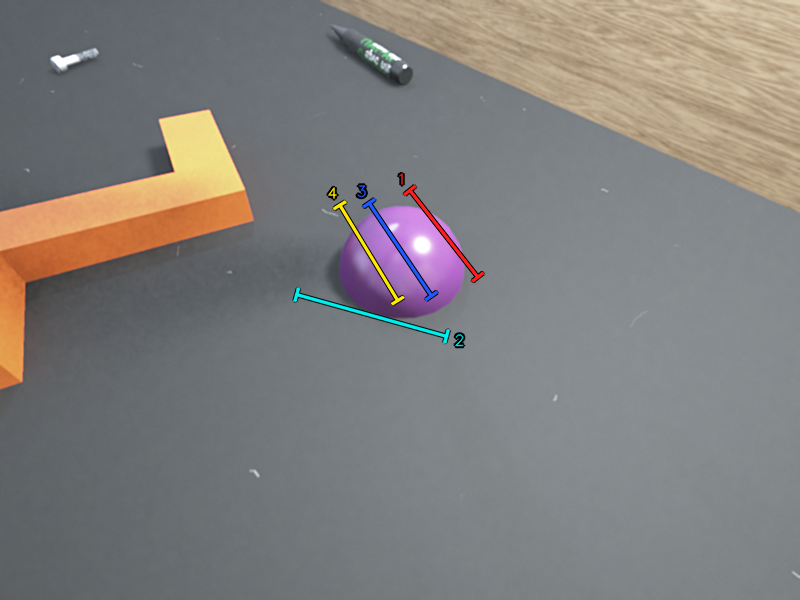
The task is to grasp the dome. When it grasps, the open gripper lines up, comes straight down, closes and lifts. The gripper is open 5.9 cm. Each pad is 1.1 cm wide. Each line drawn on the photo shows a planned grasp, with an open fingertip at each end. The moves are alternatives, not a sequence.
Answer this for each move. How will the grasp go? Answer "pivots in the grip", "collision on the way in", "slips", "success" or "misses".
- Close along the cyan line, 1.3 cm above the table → misses
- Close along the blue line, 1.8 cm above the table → slips
